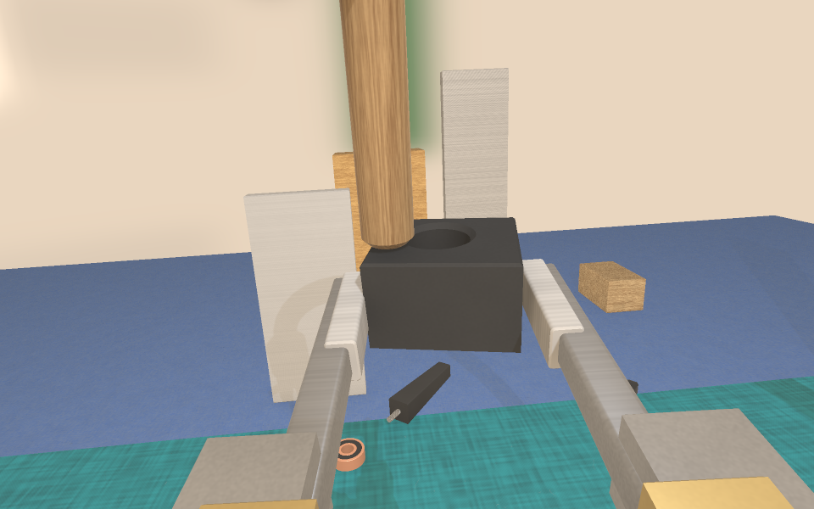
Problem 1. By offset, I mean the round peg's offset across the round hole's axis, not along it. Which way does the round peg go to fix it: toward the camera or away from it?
Away from the camera, 6.5 mm.

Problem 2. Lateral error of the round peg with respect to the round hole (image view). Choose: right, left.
Left

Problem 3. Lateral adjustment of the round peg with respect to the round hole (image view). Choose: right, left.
Right

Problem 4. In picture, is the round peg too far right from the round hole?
No

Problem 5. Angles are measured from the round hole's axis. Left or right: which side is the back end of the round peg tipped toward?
Right

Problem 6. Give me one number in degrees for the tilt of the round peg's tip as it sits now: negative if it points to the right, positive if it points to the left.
+2°
